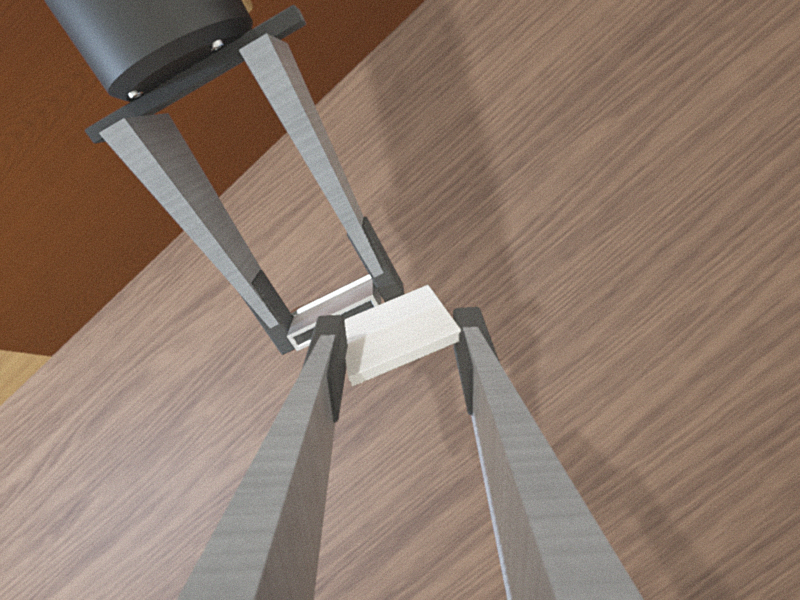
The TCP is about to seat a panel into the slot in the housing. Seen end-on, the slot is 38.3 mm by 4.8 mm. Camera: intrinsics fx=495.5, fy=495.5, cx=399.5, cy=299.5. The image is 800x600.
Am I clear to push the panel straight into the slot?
No. Tilt the panel's back end 6° left and 6° farther from the camera, pivoting on its leading end. Twist it 6° counterclockwise, as seen from its back end. Shift the panel 20.9 mm left and 15.9 mm farther from the camera. Then push it straight in.

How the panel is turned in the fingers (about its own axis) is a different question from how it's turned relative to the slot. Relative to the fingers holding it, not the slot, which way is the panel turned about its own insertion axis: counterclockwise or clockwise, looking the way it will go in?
Counterclockwise
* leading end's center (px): [386, 307]
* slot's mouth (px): [333, 323]
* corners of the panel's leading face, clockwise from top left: [341, 321], [427, 285], [430, 292], [344, 328]
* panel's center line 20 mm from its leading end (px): [393, 325]
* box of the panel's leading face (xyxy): [341, 285, 430, 328]
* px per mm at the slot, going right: 2.3
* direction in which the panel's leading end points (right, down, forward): [-0.16, -0.31, 0.94]

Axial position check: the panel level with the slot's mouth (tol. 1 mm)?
no
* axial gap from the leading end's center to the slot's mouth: 13.3 mm
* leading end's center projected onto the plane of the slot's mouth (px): [385, 293]
